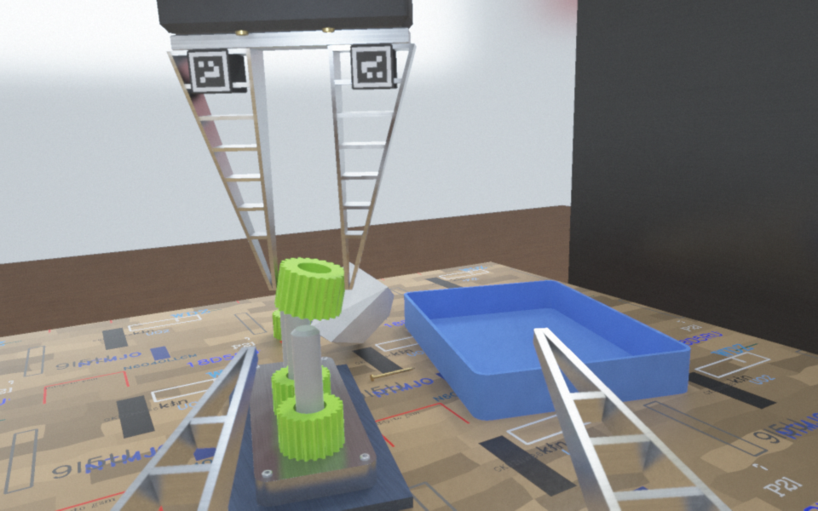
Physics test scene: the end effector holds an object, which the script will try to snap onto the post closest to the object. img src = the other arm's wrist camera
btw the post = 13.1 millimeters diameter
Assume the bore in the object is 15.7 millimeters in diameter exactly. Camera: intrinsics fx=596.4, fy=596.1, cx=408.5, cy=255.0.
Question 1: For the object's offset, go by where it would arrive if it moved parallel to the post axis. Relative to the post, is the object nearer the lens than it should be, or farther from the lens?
Farther

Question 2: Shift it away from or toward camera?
Toward

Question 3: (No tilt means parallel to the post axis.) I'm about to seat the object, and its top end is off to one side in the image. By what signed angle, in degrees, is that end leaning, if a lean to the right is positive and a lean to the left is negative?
12°

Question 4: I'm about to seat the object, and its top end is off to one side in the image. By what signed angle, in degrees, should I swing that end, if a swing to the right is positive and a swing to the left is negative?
-12°

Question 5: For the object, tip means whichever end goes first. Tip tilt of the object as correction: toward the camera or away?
As correction, the tip should be tilted 4° toward the camera.

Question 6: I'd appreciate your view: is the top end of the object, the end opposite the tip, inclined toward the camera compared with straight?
Yes

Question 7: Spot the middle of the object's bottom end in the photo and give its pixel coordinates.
[308, 307]

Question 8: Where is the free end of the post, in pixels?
[305, 328]

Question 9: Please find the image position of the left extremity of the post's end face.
[295, 328]

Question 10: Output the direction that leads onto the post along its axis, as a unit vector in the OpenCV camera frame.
[0.02, 0.98, 0.20]

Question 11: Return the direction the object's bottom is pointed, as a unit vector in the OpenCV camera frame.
[-0.19, 0.95, 0.24]

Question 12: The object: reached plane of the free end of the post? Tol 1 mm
No

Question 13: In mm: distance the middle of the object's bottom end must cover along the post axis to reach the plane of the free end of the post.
8 mm

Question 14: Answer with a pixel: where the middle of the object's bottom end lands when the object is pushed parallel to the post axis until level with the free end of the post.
[309, 324]
